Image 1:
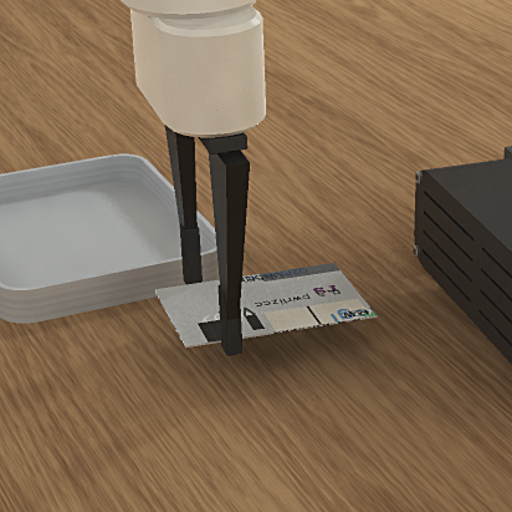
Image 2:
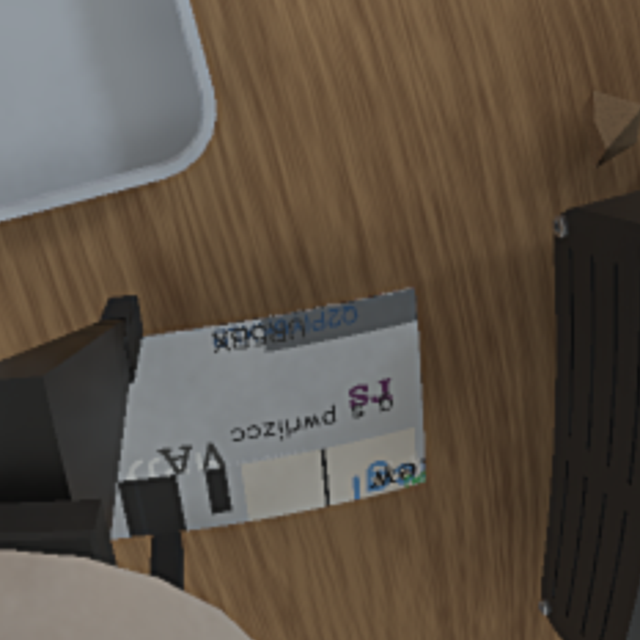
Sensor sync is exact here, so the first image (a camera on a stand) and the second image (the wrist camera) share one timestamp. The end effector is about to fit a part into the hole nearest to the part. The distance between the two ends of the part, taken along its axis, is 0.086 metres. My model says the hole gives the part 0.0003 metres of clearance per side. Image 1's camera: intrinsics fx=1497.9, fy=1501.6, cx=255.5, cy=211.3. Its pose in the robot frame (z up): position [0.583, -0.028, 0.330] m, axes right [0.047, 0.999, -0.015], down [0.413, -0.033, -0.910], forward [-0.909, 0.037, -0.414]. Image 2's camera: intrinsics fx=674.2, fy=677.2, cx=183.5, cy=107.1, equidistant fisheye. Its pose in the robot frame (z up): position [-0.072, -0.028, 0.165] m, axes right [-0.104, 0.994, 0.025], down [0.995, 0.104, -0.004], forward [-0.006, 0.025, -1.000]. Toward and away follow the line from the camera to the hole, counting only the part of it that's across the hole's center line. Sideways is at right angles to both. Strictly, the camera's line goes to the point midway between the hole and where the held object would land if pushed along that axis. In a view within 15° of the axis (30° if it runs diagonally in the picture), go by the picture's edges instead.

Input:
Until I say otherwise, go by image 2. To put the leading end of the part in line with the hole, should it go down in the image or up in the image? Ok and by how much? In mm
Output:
0.1 mm down

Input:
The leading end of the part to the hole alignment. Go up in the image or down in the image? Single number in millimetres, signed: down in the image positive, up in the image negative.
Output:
0.1

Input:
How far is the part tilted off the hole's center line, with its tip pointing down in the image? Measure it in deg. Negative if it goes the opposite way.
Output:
0

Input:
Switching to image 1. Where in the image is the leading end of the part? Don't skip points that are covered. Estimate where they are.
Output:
(355, 289)

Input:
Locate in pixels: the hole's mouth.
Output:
(445, 274)

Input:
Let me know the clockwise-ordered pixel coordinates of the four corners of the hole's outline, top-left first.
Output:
(423, 249), (470, 299), (470, 302), (423, 252)

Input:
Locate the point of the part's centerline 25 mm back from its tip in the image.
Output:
(302, 297)

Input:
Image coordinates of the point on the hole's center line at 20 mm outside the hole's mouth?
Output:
(405, 281)

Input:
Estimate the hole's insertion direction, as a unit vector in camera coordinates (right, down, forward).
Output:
[0.96, -0.13, 0.26]

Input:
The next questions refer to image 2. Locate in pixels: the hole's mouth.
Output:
(572, 347)

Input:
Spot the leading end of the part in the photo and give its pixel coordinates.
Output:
(421, 390)

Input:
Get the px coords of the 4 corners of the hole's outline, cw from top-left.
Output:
(568, 250), (572, 251), (570, 434), (568, 432)

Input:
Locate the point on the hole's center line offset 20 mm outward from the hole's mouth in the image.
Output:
(507, 367)

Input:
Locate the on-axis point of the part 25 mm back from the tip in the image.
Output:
(323, 413)

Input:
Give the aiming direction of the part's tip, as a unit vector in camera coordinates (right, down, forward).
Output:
[0.99, -0.15, 0.03]

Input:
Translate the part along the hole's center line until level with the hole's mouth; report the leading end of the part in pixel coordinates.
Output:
(572, 346)

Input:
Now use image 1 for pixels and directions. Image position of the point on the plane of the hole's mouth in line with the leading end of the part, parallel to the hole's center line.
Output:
(445, 274)

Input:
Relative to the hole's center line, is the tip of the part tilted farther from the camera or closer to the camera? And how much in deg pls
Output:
0 degrees
